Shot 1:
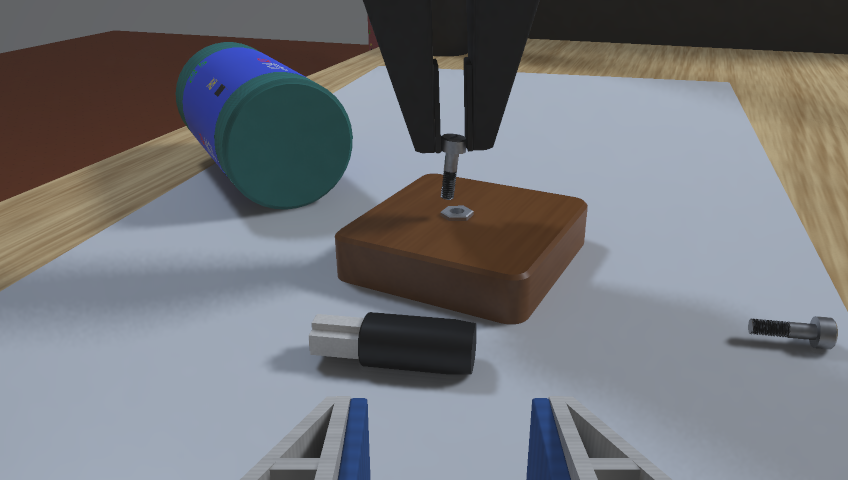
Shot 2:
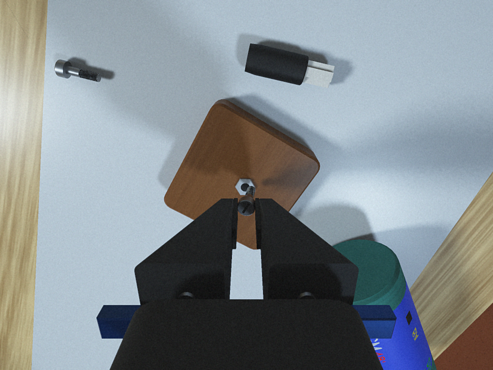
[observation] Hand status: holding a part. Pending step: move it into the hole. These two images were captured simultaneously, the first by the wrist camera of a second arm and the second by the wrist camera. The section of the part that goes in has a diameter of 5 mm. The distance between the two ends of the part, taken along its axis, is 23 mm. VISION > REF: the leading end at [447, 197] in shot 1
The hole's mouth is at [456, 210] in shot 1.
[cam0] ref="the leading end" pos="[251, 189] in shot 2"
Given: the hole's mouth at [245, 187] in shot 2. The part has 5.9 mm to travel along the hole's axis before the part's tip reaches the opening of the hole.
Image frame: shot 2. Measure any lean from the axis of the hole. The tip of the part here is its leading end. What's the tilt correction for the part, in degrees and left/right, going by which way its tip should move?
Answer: 6° left
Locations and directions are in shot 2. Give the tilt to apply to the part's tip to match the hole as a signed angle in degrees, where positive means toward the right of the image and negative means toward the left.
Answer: -6°
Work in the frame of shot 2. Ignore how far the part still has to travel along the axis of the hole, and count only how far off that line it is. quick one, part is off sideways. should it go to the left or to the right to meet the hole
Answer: to the left
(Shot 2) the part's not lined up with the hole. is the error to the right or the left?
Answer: to the right
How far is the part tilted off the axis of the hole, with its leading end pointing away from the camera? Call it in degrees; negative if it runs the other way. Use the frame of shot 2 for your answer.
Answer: -1
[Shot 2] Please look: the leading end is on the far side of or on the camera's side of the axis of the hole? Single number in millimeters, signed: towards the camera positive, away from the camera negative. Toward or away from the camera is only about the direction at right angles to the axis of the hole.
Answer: 1.7
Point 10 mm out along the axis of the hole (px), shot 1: [457, 185]
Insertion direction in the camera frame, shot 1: [0.01, 0.90, 0.43]
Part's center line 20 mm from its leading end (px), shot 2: [246, 205]
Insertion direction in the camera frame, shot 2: [0.03, -0.40, 0.91]
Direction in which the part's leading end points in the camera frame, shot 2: [0.14, -0.42, 0.90]
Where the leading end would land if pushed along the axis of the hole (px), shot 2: [251, 185]
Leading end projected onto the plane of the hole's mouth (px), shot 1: [447, 212]
